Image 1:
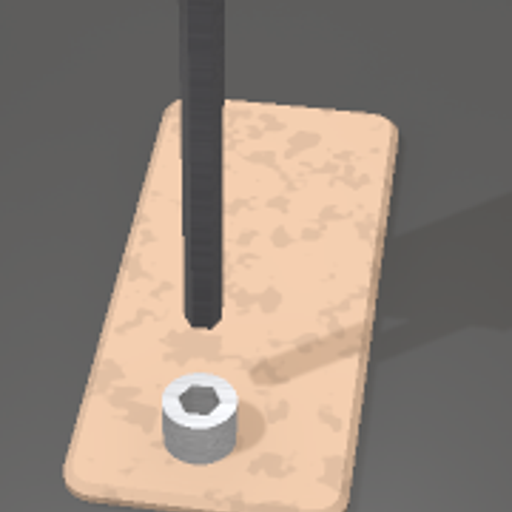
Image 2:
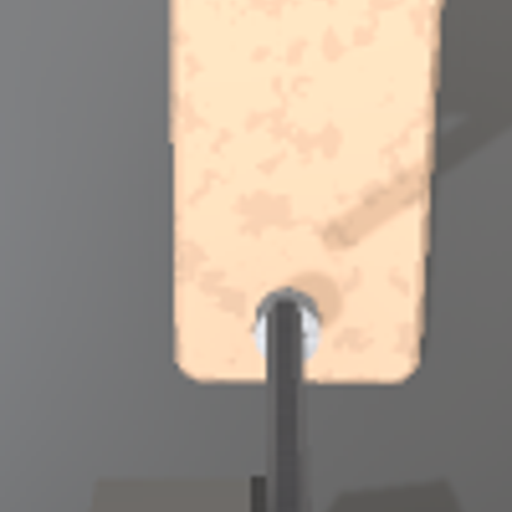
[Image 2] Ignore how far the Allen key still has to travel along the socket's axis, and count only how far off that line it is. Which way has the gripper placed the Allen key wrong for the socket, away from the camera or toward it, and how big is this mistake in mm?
Toward the camera, 5.7 mm.
